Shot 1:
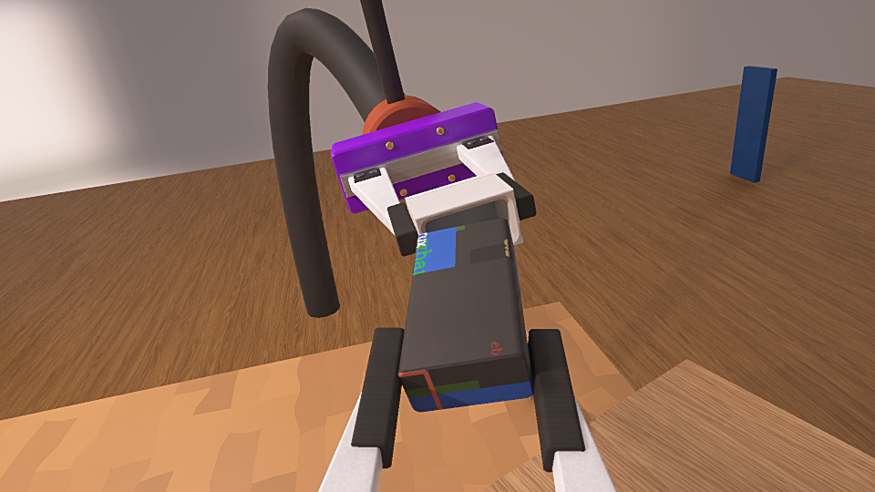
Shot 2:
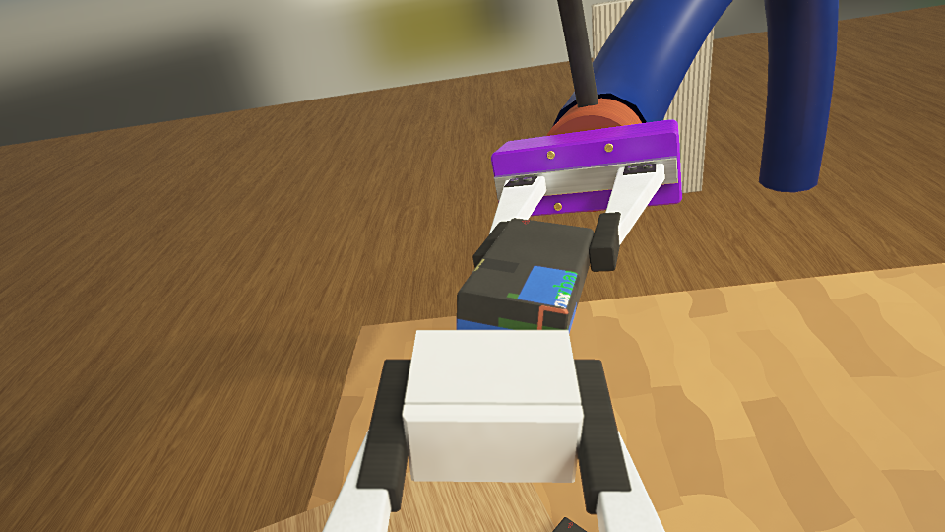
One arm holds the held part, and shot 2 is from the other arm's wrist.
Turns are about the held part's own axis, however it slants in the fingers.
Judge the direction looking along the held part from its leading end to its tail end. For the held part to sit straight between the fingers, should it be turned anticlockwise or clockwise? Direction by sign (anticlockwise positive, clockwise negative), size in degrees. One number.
+13
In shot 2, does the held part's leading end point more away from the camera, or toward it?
toward
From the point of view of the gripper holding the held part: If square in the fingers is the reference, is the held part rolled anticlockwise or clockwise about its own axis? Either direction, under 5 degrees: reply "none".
anticlockwise
